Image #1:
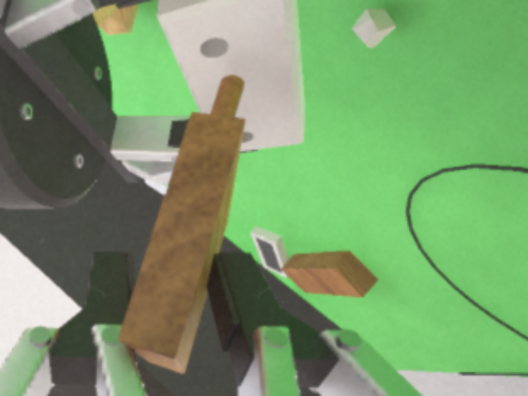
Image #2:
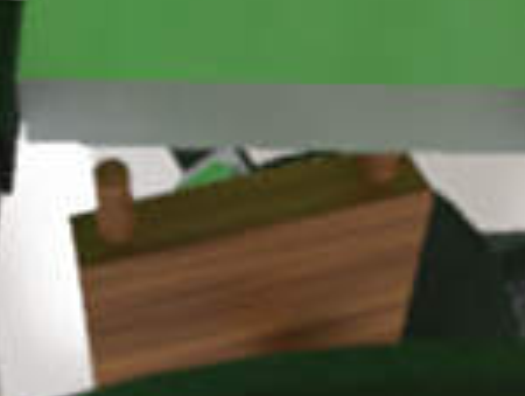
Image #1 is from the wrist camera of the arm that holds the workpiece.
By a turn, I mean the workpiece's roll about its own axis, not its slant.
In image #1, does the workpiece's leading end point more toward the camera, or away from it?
away

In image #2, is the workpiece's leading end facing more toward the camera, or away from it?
toward

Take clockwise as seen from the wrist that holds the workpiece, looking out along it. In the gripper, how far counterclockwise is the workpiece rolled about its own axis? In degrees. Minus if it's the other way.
14

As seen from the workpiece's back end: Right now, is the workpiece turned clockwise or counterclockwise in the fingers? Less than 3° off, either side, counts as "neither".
counterclockwise

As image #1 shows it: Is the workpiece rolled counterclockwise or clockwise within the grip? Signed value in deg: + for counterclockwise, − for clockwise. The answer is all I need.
14
